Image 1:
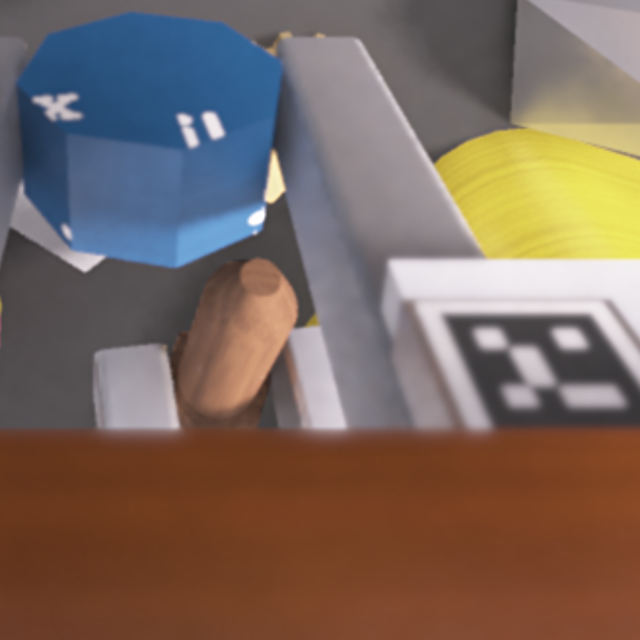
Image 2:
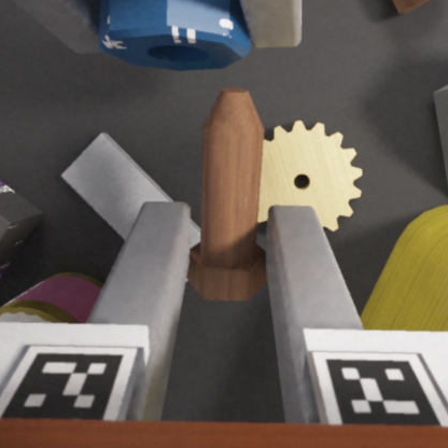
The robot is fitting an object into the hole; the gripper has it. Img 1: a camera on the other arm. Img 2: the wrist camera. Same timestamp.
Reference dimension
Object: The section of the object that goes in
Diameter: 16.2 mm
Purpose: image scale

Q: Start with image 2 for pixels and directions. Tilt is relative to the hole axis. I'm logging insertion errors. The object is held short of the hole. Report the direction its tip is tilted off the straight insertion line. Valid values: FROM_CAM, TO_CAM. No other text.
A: TO_CAM

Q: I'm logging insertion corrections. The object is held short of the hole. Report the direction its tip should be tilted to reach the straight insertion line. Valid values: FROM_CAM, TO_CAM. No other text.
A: FROM_CAM

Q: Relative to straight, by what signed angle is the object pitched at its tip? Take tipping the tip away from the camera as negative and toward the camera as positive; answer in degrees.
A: +21°

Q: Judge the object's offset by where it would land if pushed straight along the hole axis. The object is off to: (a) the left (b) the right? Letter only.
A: b

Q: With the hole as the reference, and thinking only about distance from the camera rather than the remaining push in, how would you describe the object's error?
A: Closer to the camera than the target

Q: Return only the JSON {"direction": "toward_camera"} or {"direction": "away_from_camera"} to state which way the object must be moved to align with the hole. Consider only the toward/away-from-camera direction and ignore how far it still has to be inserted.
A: {"direction": "away_from_camera"}
